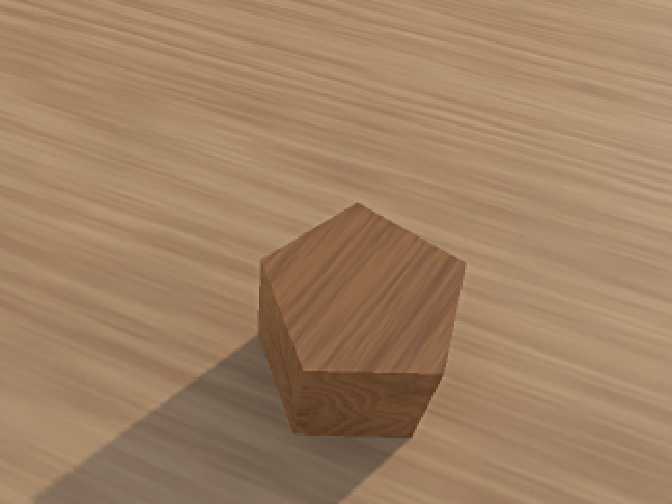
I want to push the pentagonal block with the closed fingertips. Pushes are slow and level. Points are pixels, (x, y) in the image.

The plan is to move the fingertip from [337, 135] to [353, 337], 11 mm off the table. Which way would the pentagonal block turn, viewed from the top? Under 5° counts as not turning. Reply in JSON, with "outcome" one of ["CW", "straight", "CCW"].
{"outcome": "straight"}
